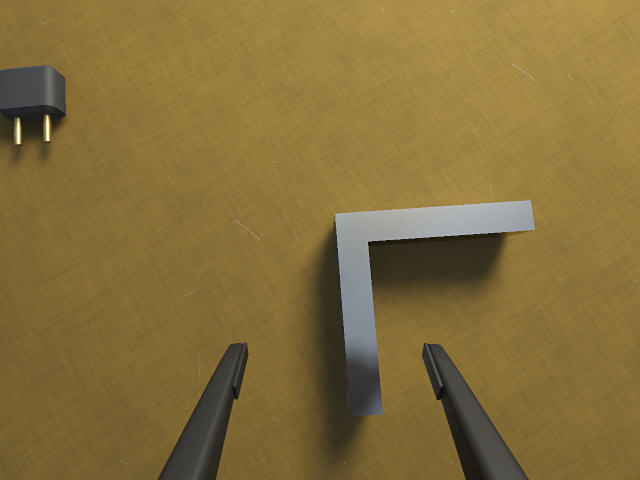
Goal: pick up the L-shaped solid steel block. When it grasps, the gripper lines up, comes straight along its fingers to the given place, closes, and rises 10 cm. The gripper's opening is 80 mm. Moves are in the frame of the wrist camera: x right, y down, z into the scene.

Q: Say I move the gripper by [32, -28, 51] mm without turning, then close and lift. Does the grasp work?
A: Yes.

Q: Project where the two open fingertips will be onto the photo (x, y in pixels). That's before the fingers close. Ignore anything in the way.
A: [318, 275] and [451, 275]

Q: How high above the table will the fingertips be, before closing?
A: 16 mm
